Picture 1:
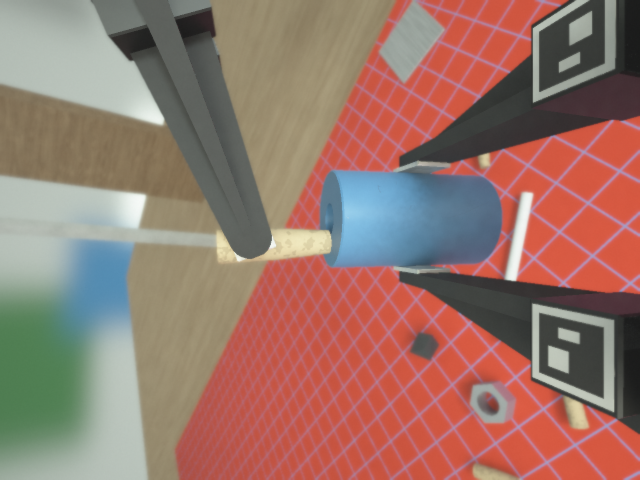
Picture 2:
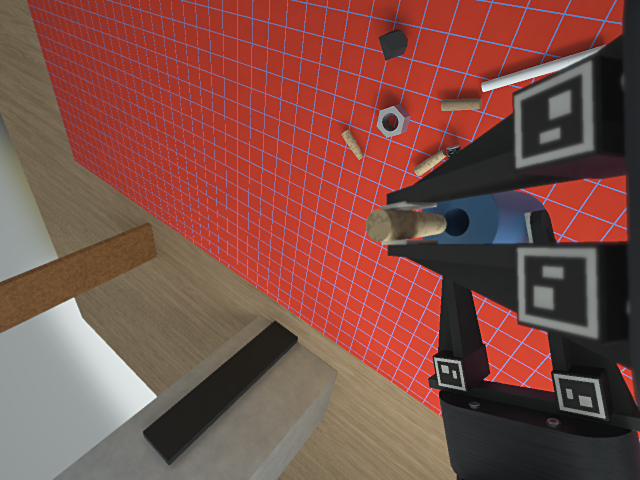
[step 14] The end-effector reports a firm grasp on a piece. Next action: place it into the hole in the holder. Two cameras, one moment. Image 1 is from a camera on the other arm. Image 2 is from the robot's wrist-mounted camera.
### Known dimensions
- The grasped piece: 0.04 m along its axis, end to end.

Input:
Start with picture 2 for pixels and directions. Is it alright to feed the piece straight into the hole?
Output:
Not yet. Tilt the piece's tail end 2.2° up in the image, pivoting on its tip. Shift the piece 1 mm up in the image and 8 mm closer to the camera. Then slide it straight in.
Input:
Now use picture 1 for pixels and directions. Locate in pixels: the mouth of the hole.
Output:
(329, 219)
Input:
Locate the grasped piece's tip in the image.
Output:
(328, 241)
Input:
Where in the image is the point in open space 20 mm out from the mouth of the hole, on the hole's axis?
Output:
(275, 219)
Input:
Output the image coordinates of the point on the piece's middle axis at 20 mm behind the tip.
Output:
(275, 244)
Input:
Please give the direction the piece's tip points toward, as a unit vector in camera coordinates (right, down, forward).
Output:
[0.97, -0.04, 0.25]
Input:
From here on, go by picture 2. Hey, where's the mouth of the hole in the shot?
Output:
(455, 222)
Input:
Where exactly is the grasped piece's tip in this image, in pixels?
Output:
(437, 224)
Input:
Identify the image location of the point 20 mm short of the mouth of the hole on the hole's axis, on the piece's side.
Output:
(430, 220)
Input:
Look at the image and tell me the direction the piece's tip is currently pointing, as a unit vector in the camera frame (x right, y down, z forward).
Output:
[0.77, -0.04, 0.63]
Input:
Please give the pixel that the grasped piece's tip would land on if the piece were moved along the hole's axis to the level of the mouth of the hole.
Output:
(437, 224)
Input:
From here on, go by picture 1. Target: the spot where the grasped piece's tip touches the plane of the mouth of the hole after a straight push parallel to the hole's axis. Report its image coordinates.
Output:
(329, 241)
